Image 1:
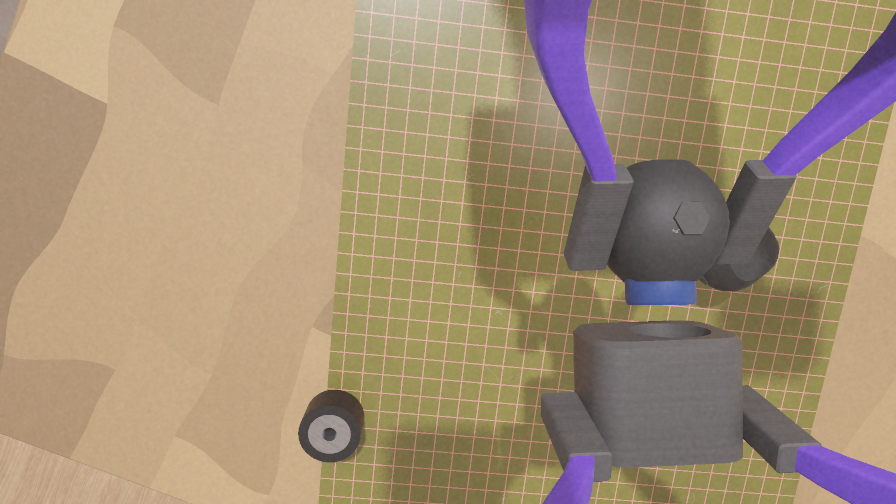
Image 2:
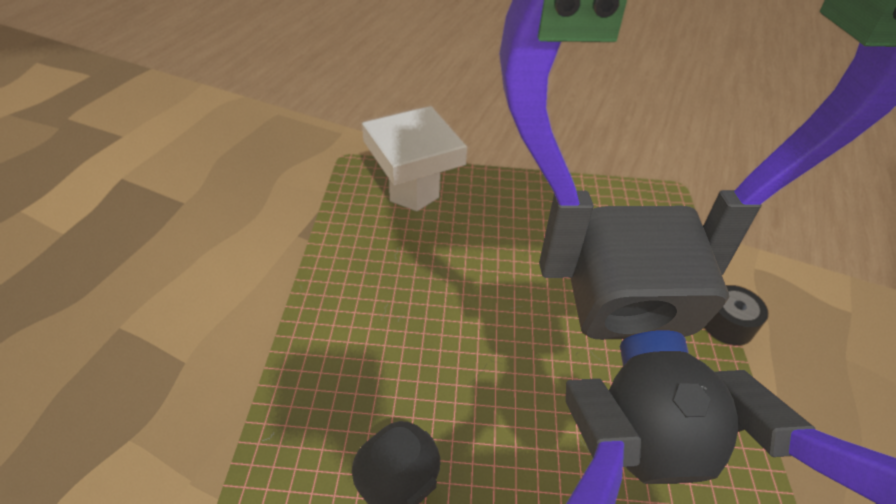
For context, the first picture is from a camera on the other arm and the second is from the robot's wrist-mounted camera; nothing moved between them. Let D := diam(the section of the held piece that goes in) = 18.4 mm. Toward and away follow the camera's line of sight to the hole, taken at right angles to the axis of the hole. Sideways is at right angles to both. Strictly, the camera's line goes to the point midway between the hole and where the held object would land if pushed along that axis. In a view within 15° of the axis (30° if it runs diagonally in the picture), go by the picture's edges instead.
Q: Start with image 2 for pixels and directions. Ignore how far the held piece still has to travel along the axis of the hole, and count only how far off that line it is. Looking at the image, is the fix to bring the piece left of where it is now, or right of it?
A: The fix is to bring it left.
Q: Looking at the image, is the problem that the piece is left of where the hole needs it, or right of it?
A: It's right of it.
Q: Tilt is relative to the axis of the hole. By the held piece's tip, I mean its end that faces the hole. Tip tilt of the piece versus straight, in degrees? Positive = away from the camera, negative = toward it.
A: -6.1°
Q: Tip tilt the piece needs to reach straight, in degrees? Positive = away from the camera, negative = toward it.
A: +6.1°
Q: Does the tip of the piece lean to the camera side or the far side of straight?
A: It leans to the camera side, by 6.1°.
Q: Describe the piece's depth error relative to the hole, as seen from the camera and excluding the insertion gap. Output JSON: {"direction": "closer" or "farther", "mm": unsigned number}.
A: {"direction": "farther", "mm": 2}
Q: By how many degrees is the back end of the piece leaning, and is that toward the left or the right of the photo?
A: 4.3°, toward the left.
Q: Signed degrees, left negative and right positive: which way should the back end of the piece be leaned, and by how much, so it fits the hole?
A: +4.3°
